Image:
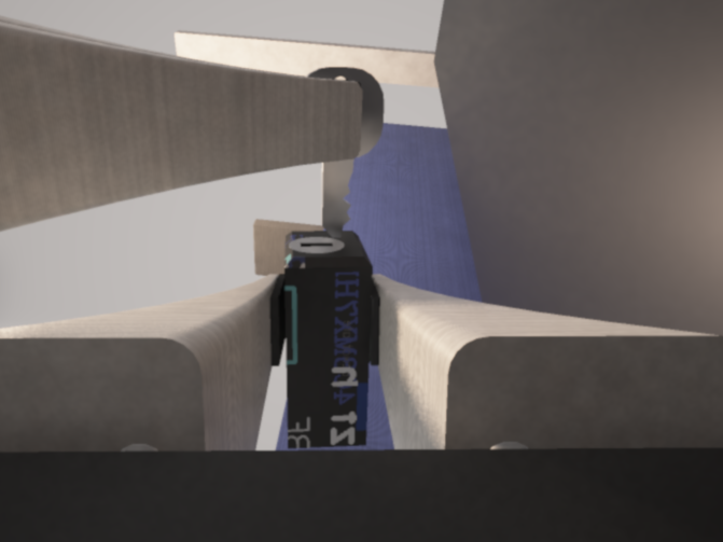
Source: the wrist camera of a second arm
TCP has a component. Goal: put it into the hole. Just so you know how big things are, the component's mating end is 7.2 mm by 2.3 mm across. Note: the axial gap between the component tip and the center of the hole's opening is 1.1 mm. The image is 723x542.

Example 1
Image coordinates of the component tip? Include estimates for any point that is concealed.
(336, 236)
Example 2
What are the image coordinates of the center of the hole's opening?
(316, 244)
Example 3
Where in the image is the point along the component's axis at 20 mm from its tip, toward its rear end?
(338, 154)
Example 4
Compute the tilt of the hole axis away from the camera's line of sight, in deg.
73.2°
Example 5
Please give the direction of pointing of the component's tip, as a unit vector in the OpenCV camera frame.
[-0.02, 0.94, 0.35]
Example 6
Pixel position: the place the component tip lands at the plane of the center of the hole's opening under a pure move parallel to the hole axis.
(336, 240)
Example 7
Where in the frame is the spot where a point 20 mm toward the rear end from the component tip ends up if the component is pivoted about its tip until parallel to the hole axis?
(337, 153)
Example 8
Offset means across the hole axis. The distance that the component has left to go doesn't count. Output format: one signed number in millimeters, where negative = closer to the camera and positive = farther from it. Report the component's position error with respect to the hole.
4.2
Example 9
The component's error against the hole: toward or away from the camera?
Away
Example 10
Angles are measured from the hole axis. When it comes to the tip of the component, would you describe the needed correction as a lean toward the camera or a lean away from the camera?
Toward
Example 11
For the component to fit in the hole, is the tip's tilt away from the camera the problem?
Yes
